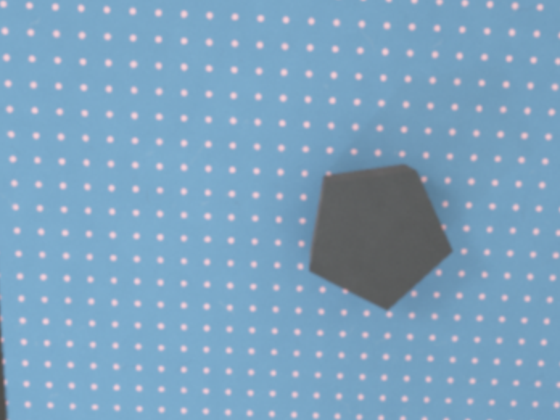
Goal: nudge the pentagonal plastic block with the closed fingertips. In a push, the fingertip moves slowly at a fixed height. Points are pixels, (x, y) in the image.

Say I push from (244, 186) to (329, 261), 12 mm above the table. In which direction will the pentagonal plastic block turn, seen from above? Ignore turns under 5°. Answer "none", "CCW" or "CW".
CCW
